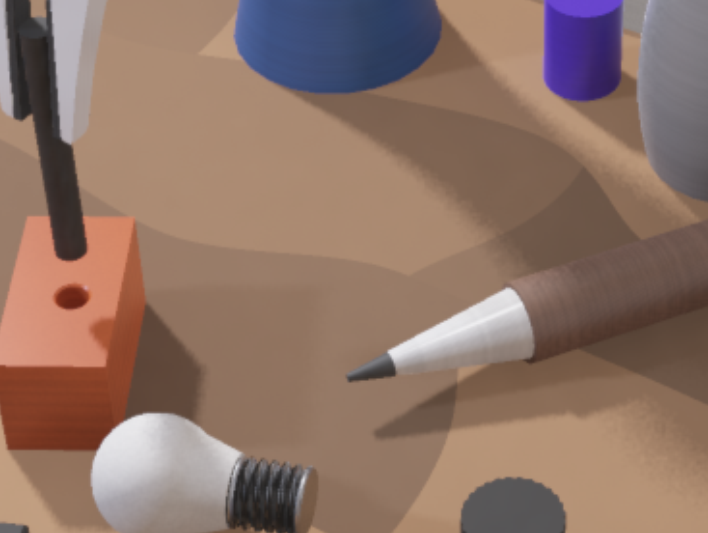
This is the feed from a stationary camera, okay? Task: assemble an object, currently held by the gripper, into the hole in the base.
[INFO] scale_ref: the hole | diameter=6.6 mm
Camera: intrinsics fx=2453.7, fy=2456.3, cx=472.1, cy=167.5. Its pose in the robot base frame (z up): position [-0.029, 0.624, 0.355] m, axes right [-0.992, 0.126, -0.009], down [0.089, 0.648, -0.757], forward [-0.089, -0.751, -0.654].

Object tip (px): (71,250)
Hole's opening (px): (72,296)
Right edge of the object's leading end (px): (87,247)
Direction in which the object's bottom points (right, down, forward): [0.01, 0.76, 0.65]
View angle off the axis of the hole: 47 deg
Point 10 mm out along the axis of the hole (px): (66,258)
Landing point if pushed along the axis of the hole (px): (78,293)
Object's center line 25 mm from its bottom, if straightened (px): (55,151)
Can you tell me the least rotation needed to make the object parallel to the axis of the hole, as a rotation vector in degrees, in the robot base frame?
[0, 0, 0]
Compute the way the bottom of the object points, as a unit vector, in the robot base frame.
[0.00, 0.00, -1.00]
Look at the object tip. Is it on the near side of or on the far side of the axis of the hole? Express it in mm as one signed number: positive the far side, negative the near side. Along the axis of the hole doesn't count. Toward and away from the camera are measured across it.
0.7
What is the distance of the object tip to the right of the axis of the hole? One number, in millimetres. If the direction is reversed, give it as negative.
1.2
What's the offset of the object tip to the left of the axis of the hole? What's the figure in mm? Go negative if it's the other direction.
-1.2
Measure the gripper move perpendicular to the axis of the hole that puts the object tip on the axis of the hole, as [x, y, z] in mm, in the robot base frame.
[1.1, 0.8, 0.0]
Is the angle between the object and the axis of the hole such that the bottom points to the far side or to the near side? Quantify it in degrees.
0 deg
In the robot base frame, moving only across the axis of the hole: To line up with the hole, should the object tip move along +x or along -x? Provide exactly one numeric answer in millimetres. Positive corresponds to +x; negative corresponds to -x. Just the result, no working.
1.1
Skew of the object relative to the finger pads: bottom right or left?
Right
